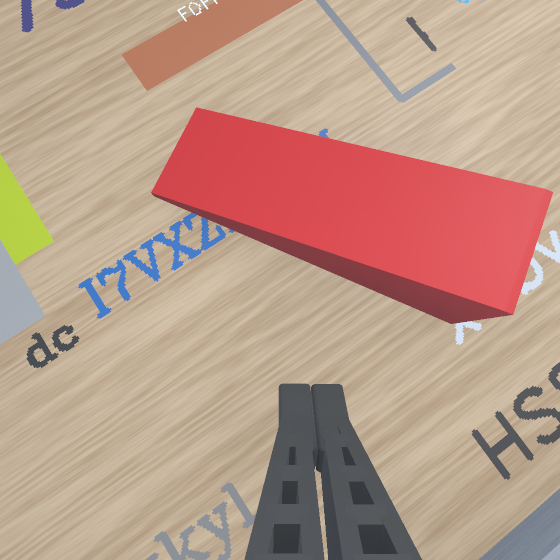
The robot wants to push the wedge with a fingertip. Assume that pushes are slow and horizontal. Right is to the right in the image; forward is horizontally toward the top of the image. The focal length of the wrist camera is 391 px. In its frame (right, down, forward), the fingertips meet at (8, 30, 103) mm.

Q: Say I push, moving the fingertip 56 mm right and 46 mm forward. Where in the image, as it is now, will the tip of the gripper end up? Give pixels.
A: (503, 228)

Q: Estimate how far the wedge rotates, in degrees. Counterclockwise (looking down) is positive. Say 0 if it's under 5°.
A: 31

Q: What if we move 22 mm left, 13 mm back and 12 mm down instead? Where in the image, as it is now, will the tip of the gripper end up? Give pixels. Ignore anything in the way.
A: (231, 435)

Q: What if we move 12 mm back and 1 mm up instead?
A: (310, 444)

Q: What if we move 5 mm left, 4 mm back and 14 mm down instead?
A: (290, 403)
